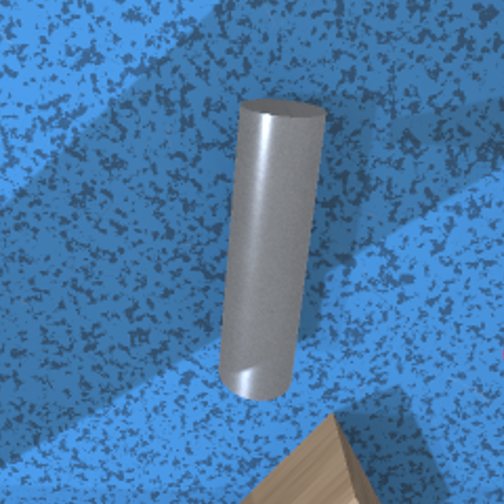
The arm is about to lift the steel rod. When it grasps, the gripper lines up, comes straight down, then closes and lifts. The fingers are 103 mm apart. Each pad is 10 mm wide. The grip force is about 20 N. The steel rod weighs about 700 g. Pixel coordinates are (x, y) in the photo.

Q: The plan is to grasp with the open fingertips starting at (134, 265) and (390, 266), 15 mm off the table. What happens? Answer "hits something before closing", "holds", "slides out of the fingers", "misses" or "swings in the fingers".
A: holds
